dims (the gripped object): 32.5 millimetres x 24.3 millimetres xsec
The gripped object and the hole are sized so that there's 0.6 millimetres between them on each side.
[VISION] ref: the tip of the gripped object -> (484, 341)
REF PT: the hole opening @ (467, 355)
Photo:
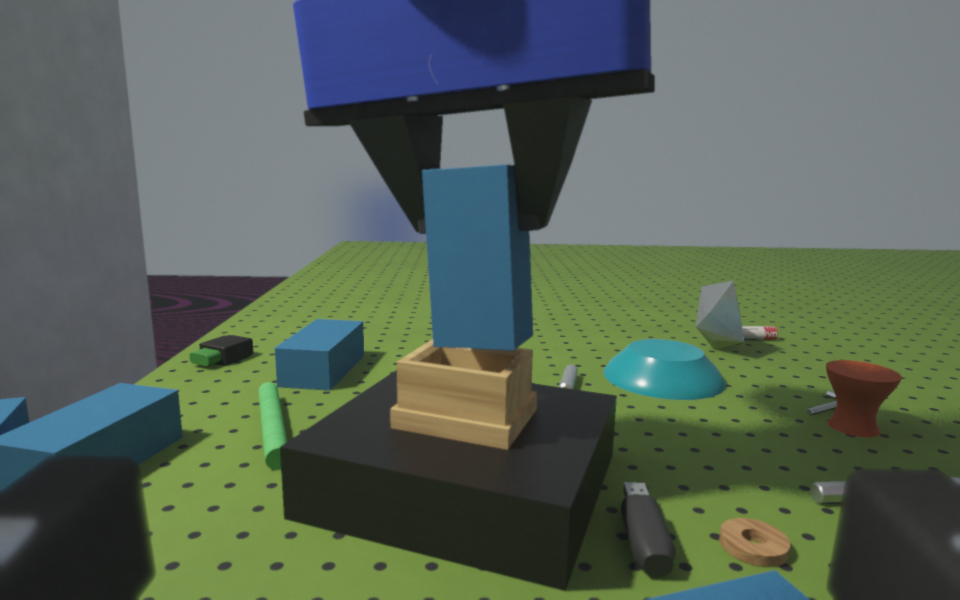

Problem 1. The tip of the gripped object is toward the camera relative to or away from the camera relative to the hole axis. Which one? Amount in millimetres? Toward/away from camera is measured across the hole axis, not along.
toward, 5.0 mm
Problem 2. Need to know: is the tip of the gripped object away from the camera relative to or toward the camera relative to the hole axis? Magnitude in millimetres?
toward, 5.0 mm
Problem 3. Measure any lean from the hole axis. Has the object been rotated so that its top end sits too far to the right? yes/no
no
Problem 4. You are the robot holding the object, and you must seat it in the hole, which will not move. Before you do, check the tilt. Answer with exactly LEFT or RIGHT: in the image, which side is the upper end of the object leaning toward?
LEFT
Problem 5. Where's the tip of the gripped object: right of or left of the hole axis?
right
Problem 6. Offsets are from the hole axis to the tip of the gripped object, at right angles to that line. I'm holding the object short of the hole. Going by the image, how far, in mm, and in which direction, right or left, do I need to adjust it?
6.6 mm, left
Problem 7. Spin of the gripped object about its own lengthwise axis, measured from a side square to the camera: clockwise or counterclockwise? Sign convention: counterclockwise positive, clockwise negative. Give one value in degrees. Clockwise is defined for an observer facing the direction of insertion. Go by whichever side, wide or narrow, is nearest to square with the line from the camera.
-21.4
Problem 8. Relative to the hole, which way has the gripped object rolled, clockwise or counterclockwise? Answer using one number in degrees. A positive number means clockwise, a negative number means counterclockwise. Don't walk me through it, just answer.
0.9
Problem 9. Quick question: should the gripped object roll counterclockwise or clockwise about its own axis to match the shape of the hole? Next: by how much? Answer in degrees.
counterclockwise, 0.9°
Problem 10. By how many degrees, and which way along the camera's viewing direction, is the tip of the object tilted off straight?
4.1° toward the camera
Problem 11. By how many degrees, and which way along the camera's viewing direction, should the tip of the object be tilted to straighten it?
4.1° away from the camera
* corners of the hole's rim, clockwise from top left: (415, 359), (441, 341), (517, 351), (497, 371)
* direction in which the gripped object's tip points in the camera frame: [0.05, 0.99, 0.16]
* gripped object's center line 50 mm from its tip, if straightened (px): (487, 212)
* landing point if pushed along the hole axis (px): (484, 359)
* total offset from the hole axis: 8.2 mm
